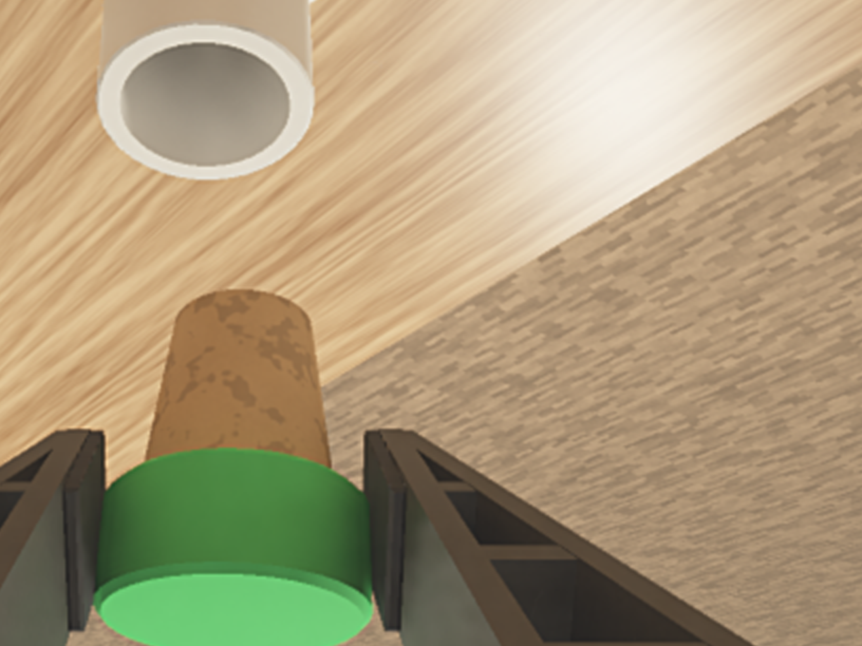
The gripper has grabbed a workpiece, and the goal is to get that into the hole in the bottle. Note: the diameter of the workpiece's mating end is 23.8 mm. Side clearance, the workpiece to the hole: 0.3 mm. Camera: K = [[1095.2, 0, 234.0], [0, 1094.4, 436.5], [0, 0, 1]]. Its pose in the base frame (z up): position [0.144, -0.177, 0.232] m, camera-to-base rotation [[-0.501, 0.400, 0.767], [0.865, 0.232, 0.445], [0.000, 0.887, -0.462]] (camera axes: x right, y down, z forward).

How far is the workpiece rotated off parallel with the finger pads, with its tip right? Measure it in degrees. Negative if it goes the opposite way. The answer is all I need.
+2.1

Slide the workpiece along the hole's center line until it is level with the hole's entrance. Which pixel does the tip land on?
(242, 149)

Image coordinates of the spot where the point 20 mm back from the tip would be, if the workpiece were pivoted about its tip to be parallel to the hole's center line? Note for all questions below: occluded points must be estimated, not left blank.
(243, 460)

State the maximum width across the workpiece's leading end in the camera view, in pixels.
138 px

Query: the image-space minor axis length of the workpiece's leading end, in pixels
76 px

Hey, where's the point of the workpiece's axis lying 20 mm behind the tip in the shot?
(238, 460)

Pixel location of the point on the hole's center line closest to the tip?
(202, 293)

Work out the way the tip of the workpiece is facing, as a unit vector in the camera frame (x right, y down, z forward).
[0.04, -0.89, 0.46]

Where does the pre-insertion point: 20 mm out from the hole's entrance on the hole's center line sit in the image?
(203, 219)

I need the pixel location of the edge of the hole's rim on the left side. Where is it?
(119, 107)

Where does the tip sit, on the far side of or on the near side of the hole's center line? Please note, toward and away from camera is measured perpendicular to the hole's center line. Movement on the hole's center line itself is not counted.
Far side

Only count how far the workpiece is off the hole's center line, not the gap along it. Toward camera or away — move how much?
8 mm toward the camera.

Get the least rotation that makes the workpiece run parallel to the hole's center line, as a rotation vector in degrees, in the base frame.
[-2, -1, 0]

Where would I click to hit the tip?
(243, 329)

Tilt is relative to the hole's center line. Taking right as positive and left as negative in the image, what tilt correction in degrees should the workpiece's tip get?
-2.1°

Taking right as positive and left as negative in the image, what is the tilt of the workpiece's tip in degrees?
2.1°

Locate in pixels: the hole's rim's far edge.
(206, 166)

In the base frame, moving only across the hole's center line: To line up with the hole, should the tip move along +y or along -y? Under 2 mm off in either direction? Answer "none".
-y

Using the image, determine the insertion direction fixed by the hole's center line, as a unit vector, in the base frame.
[0.00, 0.00, -1.00]

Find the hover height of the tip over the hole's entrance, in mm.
32 mm

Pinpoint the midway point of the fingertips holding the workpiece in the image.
(234, 491)

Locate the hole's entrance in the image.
(205, 108)
